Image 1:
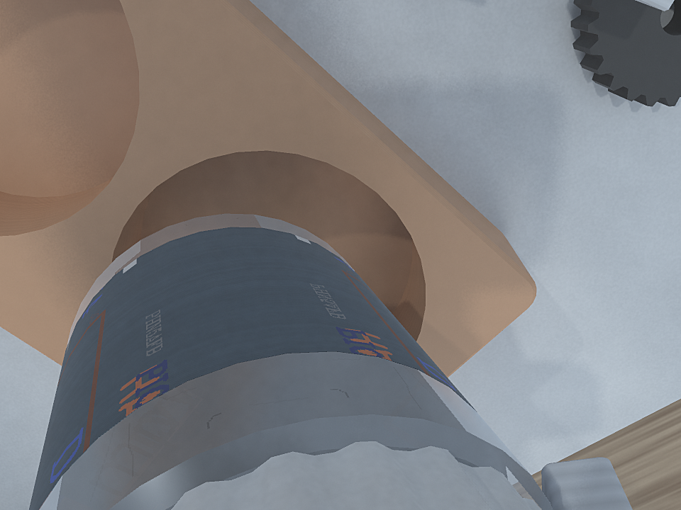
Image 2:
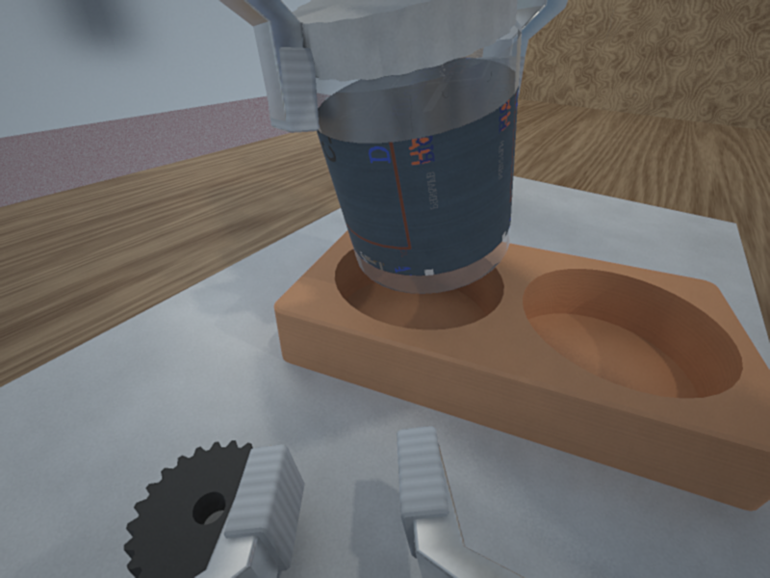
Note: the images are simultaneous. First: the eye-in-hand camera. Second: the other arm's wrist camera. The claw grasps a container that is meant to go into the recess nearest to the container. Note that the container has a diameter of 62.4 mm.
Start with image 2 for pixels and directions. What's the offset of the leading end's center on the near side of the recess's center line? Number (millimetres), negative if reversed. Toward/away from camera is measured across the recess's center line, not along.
-9
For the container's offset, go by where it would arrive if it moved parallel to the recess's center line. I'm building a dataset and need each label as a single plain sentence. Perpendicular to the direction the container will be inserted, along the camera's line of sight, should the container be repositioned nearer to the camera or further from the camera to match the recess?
It should be repositioned nearer to the camera.
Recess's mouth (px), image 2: [418, 274]
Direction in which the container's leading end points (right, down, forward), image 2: [0.20, 0.69, 0.70]
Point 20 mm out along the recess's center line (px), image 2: [423, 230]
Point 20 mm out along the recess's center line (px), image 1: [259, 354]
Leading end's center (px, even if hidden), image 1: [229, 355]
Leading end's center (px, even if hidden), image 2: [430, 242]
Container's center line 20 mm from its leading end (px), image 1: [243, 407]
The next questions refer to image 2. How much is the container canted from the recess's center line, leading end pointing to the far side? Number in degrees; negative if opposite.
+11.6
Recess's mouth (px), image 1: [268, 304]
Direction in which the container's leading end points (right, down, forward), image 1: [-0.28, -0.33, 0.90]
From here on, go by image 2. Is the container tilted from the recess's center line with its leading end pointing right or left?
Right
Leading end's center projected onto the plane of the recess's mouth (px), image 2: [427, 263]
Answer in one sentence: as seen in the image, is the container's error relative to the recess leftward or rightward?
Its error is rightward.
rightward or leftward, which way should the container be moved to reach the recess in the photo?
leftward
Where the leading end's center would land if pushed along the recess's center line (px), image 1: [236, 329]
